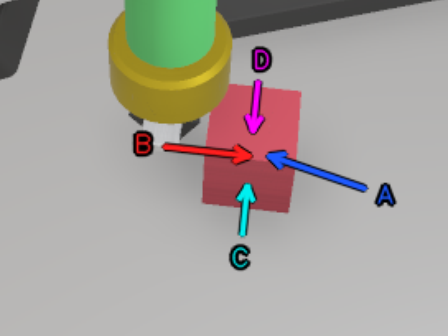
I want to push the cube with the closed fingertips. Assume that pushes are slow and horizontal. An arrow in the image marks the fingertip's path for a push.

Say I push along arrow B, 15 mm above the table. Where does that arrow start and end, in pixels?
From (165, 146) to (248, 156)

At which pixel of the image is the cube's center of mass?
(251, 147)

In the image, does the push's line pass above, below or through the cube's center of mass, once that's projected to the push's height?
Through it

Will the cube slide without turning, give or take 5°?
Yes
